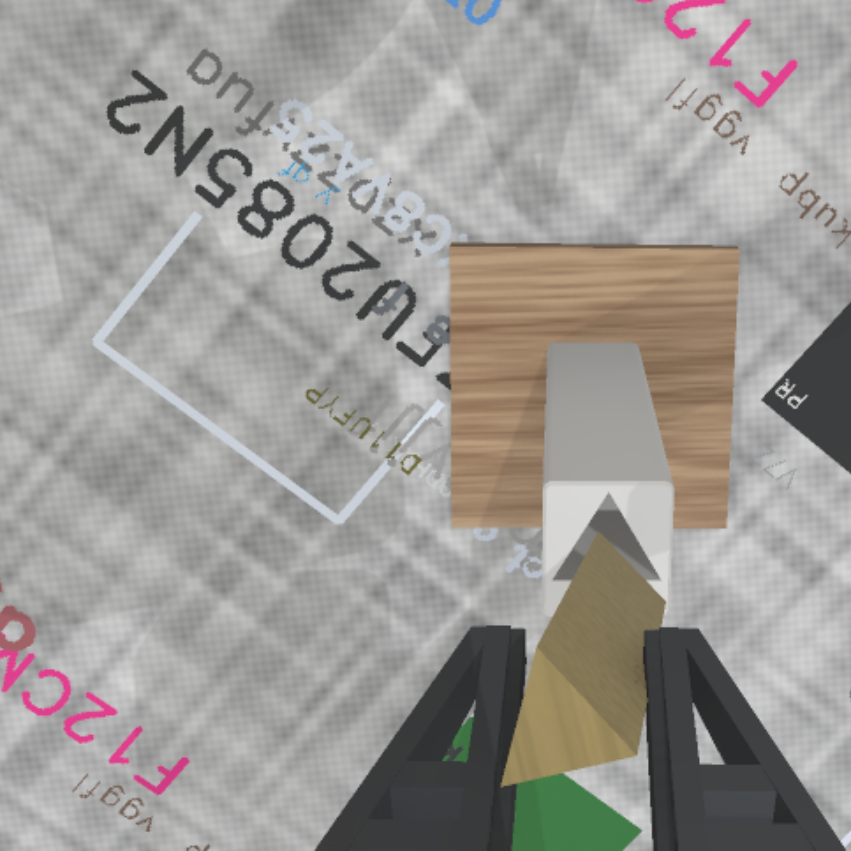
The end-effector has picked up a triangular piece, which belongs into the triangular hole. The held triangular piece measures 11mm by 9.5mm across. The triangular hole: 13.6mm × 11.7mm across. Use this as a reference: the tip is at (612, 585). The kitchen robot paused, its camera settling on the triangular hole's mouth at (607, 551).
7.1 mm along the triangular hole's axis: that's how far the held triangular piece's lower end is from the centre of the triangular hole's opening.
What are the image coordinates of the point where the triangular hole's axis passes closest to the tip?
(610, 582)
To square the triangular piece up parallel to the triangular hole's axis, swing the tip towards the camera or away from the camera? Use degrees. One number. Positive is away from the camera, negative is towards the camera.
-16
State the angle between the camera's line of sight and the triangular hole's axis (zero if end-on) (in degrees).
29
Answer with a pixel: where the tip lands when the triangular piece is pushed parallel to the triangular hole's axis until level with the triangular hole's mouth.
(609, 553)
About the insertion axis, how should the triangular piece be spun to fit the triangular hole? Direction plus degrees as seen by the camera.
CW 17°
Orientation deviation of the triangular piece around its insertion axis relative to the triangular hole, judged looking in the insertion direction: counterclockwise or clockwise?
counterclockwise
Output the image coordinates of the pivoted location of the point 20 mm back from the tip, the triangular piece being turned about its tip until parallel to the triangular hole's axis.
(623, 698)
